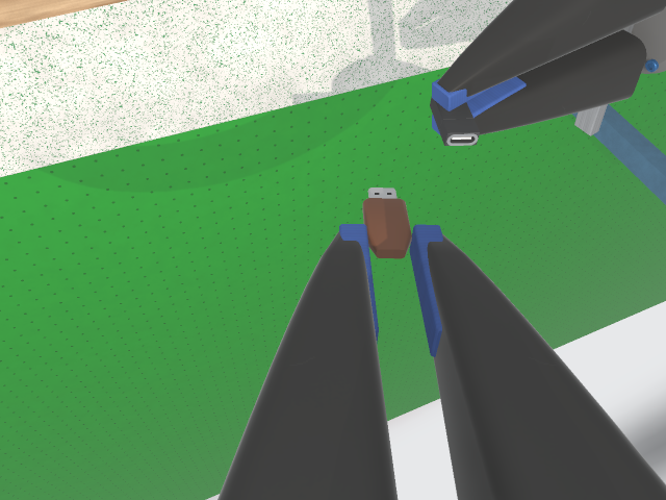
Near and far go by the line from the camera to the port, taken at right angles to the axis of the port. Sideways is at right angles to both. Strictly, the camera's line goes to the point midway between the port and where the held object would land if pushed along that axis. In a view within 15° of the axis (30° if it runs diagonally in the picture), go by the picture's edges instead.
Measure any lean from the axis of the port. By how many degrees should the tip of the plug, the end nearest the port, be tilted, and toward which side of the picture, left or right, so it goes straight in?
2° to the left

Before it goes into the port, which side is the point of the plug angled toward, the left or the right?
It's angled toward the right.

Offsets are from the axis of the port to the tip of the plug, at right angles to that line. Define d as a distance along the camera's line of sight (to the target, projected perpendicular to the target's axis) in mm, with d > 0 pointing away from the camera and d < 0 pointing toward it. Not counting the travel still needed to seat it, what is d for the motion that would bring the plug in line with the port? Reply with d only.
13.6

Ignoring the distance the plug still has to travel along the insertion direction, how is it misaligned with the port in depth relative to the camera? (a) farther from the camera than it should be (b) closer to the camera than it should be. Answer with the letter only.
b

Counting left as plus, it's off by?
28.6 mm

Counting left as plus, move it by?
-28.6 mm

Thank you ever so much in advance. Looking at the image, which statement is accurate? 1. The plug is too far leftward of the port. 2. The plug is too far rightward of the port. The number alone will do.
1

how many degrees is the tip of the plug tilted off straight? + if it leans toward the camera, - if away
-9°

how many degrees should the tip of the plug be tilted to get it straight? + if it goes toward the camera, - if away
+9°
